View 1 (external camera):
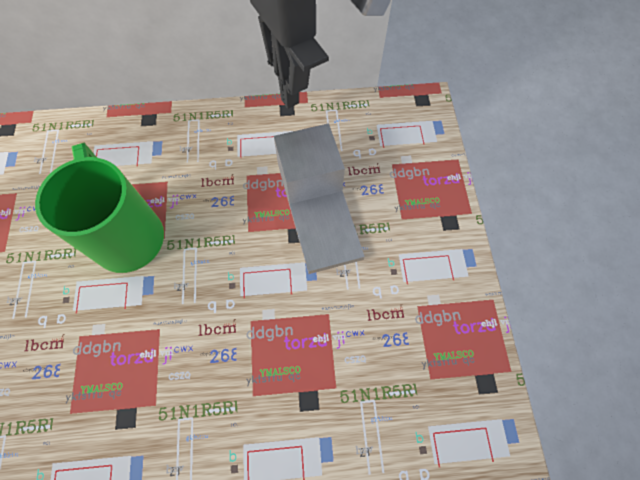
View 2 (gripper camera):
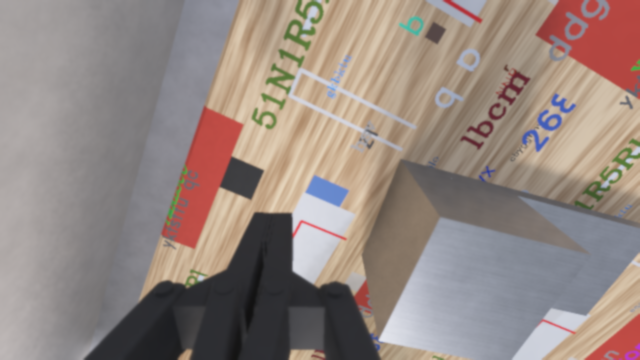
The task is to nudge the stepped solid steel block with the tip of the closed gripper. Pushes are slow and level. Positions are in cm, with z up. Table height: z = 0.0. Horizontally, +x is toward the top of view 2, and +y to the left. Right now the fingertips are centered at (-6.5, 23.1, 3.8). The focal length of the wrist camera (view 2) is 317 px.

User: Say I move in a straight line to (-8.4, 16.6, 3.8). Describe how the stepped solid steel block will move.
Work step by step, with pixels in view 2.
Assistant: The push goes from (274, 229) to (433, 266).
In view 2, it goes mostly right.
The center of mass is at (472, 255). Projected to the push's height, it's at (488, 278).
The push's line passes through the center of mass.
Pushing right, through the center of mass, slides it with almost no turn.
Answer: It slides along with almost no turn.
